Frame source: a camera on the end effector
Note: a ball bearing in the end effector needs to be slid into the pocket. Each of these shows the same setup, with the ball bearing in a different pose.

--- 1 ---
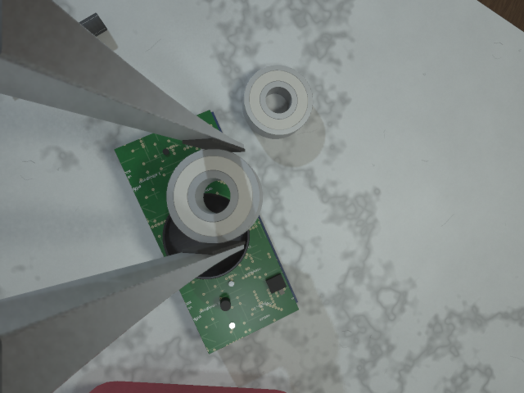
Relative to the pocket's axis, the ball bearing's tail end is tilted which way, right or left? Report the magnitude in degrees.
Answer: Left, 12°

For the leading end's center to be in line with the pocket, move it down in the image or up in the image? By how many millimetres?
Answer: Down, 22 mm

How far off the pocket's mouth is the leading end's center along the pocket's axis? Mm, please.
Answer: Unclear from nearly end-on: about 0 to 21 mm. A look from the side would settle it.

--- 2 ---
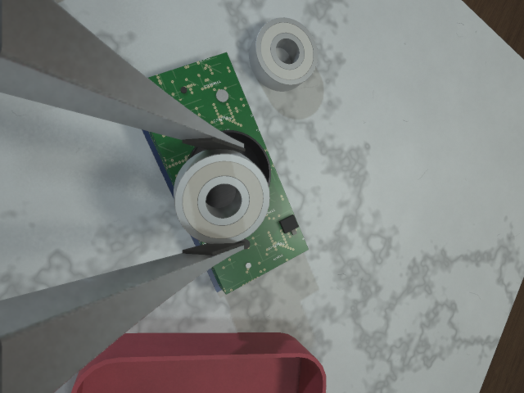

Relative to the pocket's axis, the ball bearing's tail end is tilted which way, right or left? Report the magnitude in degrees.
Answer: Left, 2°

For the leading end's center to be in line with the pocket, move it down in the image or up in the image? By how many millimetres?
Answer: Up, 11 mm

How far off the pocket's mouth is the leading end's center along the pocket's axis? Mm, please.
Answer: Unclear from nearly end-on: about 1 to 22 mm. A look from the side would settle it.

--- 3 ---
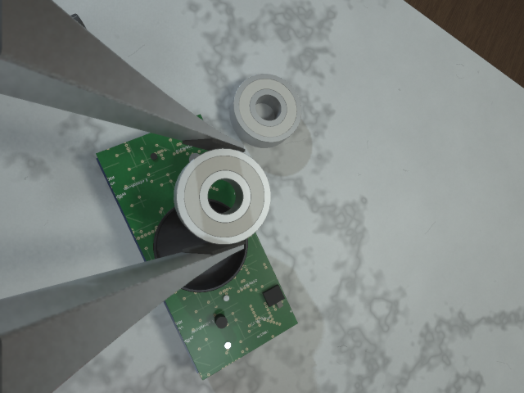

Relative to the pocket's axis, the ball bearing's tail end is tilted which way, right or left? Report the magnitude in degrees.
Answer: Right, 4°

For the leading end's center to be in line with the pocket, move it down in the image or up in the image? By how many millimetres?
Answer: Down, 25 mm

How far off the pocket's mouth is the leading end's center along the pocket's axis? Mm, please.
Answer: Unclear from nearly end-on: about 0 to 12 mm. A look from the side would settle it.

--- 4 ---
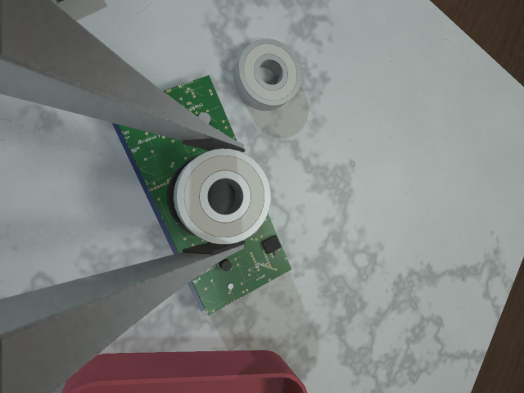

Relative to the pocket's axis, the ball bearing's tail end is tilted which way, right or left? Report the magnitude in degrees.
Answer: 0°

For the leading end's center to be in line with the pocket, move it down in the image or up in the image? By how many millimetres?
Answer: 0 mm

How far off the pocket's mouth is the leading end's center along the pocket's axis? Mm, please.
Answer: Unclear from nearly end-on: about 7 to 28 mm. A look from the side would settle it.

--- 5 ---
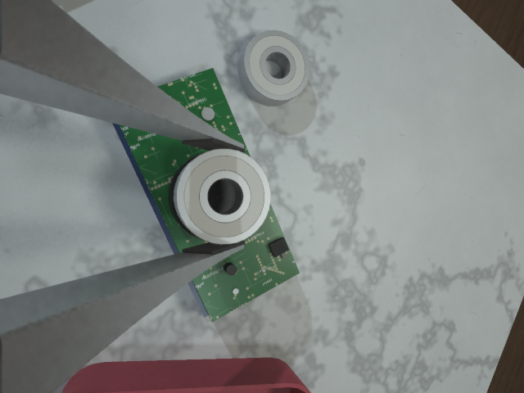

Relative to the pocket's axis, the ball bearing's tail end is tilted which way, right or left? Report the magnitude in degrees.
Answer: 0°

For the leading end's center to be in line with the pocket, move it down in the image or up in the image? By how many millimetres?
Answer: 0 mm

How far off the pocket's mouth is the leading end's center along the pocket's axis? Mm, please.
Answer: Unclear from nearly end-on: about 0 to 15 mm. A look from the side would settle it.

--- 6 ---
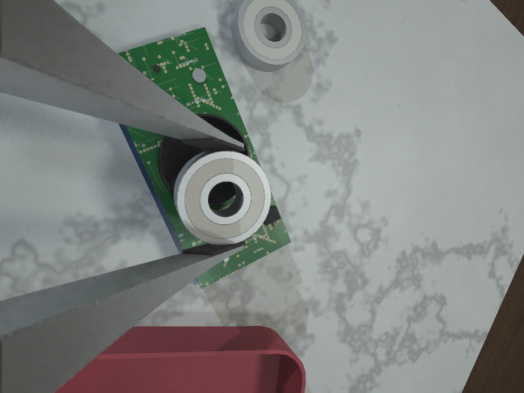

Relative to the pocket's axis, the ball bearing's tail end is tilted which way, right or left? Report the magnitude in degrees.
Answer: 0°

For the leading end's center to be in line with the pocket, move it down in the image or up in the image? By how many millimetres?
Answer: Up, 17 mm

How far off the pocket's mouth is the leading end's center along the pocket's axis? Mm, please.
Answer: Unclear from nearly end-on: about 0 to 13 mm. A look from the side would settle it.

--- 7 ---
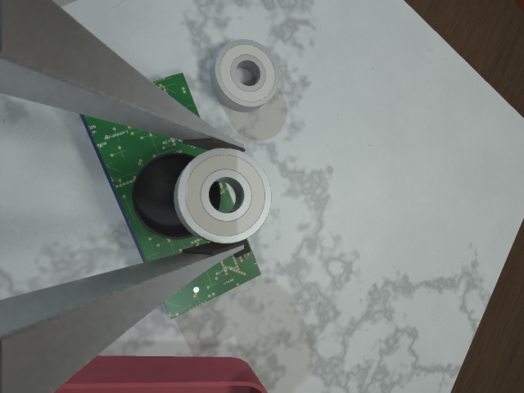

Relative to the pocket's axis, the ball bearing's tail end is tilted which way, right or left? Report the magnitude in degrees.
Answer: Right, 1°

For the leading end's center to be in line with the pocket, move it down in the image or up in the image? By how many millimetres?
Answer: Up, 1 mm

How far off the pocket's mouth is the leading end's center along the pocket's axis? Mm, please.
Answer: Unclear from nearly end-on: about 8 to 29 mm. A look from the side would settle it.

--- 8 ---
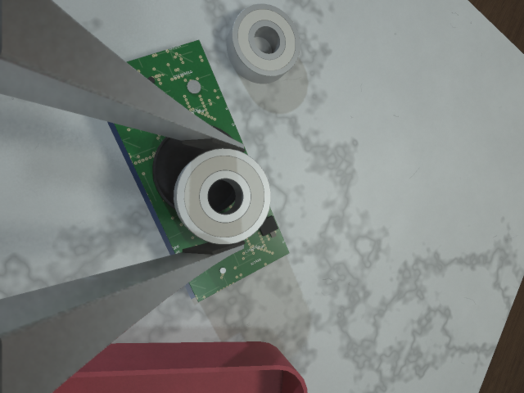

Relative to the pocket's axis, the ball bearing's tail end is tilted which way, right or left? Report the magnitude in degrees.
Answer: 0°

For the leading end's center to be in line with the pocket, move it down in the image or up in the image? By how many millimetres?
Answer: Up, 14 mm

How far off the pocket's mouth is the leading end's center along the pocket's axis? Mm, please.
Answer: Unclear from nearly end-on: about 0 to 11 mm. A look from the side would settle it.
